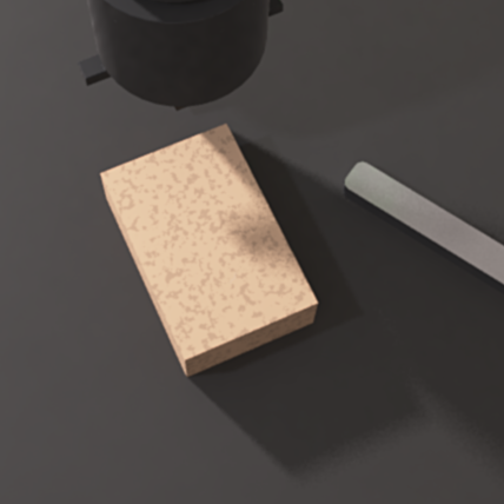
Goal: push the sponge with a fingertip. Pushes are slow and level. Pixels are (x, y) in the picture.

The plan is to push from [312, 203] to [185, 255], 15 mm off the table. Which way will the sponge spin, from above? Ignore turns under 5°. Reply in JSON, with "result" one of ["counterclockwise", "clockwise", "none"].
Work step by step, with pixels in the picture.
In the picture, it goes mostly left.
The center of mass is at [207, 248].
The push's line passes through the center of mass.
Pushing left, through the center of mass, slides it with almost no turn.
Answer: {"result": "none"}
